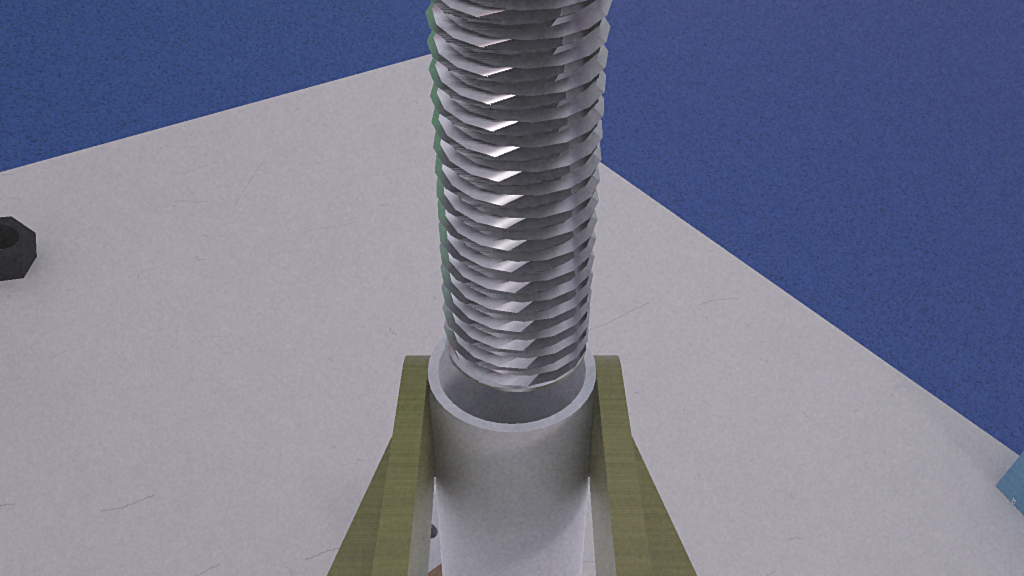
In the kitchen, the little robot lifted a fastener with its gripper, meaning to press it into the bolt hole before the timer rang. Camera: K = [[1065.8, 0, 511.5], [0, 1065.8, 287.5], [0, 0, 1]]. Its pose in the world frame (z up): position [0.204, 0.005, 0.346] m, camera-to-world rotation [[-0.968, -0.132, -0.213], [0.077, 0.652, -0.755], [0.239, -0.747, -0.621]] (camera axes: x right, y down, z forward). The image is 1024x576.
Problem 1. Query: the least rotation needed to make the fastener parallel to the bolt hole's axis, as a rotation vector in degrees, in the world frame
[0, 0, 0]
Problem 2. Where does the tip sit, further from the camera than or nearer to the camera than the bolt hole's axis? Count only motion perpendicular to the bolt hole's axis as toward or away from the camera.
nearer
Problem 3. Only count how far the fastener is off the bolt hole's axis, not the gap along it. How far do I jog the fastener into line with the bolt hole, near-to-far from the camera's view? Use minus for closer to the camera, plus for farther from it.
+3.3 mm
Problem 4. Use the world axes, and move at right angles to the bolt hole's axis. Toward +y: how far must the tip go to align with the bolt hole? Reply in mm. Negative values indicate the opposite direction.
-3.3
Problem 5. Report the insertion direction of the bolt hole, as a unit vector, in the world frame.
[-0.24, 0.00, -0.97]
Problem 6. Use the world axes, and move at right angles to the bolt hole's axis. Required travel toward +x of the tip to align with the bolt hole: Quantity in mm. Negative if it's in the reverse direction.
0.4
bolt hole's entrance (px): x=512, y=368
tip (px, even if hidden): x=516, y=344
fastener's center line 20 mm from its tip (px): x=517, y=228
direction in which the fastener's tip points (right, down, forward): [0.00, 0.76, 0.65]
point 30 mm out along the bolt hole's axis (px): x=512, y=200
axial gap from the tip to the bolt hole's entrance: 8.1 mm
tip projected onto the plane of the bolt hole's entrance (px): x=516, y=384
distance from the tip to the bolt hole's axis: 3.4 mm
